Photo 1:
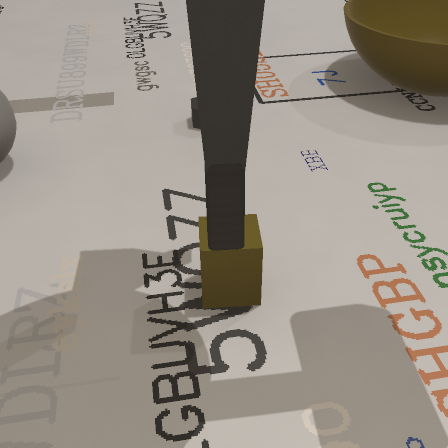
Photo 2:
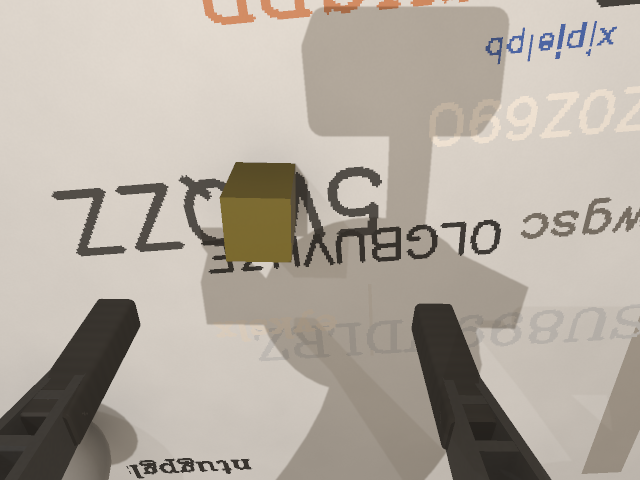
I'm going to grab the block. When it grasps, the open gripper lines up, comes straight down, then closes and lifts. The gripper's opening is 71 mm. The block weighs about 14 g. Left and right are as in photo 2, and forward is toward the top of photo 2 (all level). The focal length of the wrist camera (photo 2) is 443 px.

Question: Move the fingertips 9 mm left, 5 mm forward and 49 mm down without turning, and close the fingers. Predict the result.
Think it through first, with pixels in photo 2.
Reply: Open fingertips: (158, 210) and (363, 213)
Their height above the table: 17 mm
Way in: clear.
The fingers overlap it by 13 mm from their tips.
Width at the pads: 21 mm
Once gripped, the pads press on it head-on.
Weight: about 14 g
Center of mass: (262, 210), 0 mm horizontally from the middle of where it's gripped
The pads can hold that.
Answer: It's held firmly, and lifts cleanly.
